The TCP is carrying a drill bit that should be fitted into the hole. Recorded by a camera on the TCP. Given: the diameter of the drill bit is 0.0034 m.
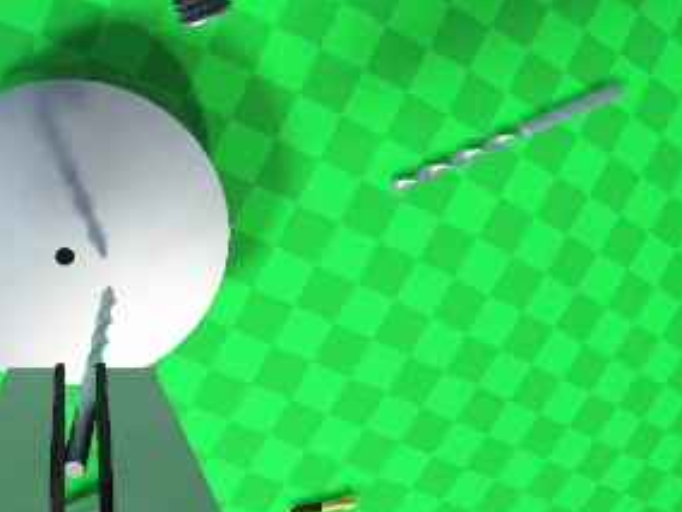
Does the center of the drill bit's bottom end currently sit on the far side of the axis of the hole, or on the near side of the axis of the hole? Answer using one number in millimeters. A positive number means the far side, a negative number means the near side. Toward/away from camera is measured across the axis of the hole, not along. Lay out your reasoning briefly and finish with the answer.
Leading end at [110, 294], hole at [65, 256]
Gap along the axis ≈ 8.3 mm
Pushed straight in, it lands at [108, 278]
Its miss has a component of 23.2 px to the far side
Scale that way ≈ 4.63 px/mm
Offset = 23.2 / 4.63 = 5.0 mm
Answer: 5.0
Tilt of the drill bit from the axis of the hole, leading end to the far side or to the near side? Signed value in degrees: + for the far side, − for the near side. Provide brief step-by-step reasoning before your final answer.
If it were straight, the drill bit would be seen about 23° from end-on
It's seen about 24° from end-on
Its tail end leans 24 - 23 = 1° to the far side, so its leading end points to the near side
Answer: -1
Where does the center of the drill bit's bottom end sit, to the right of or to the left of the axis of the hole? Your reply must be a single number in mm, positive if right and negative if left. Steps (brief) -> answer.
Leading end at [110, 294], hole at [65, 256]
Gap along the axis ≈ 8.3 mm
Pushed straight in, it lands at [108, 278]
Its miss has a component of 42.9 px right
Scale that way ≈ 4.97 px/mm
Offset = 42.9 / 4.97 = 8.6 mm
Answer: 8.6
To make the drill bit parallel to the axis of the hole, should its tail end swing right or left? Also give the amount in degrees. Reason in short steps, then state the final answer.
Leading end at [110, 294]
50 mm back along its center line: [82, 427]
If it were straight, that would be at [121, 425]
The difference has a component of 39.3 px left
At about 6.78 px/mm, that's 39.3 / 6.78 = 5.8 mm
Its tail end leans asin(5.8 / 50) = 7° that way, so its leading end points right
Answer: right, 7°
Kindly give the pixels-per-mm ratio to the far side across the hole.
4.7
